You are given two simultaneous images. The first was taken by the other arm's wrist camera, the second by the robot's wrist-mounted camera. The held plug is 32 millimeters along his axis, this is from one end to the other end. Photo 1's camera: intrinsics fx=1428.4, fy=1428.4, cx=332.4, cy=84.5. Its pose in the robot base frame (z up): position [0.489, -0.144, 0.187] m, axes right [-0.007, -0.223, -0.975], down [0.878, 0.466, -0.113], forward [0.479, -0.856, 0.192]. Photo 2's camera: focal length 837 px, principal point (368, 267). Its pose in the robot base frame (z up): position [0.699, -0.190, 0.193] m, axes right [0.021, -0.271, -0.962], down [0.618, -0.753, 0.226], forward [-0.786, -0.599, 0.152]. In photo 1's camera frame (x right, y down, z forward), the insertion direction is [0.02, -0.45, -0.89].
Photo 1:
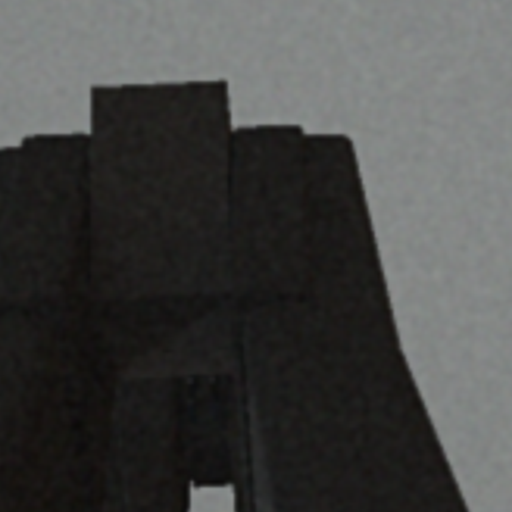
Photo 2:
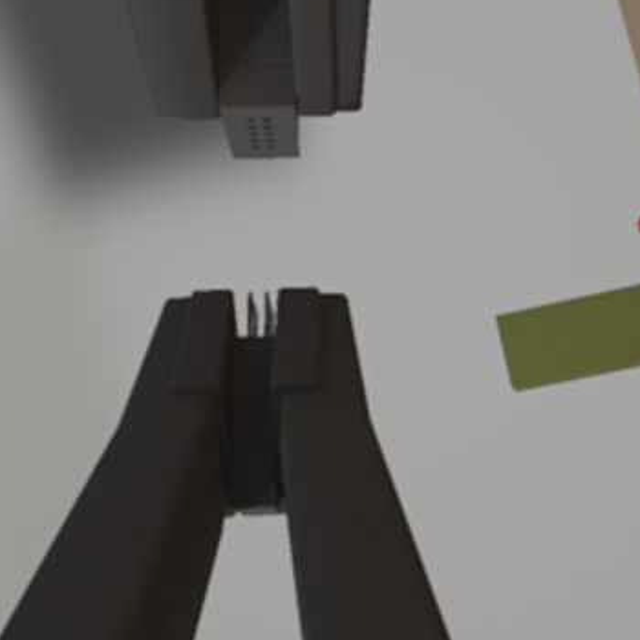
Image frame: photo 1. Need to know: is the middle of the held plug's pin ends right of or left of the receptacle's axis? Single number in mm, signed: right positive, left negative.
0.0
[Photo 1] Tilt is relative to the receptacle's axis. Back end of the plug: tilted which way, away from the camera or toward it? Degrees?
Toward the camera, 3.1°
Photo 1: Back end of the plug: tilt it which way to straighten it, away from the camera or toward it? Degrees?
Away from the camera, 3.1°
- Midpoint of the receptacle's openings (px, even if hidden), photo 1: (181, 279)
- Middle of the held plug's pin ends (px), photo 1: (201, 359)
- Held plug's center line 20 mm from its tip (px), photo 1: (210, 410)
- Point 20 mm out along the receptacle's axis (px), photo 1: (195, 337)
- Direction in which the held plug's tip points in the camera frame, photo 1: [0.02, -0.50, -0.87]
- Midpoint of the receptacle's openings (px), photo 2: (261, 134)
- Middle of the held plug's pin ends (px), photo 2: (261, 302)
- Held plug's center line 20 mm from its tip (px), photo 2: (259, 430)
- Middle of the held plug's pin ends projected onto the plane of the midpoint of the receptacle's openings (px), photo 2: (261, 134)
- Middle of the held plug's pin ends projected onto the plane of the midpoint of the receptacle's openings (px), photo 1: (181, 278)
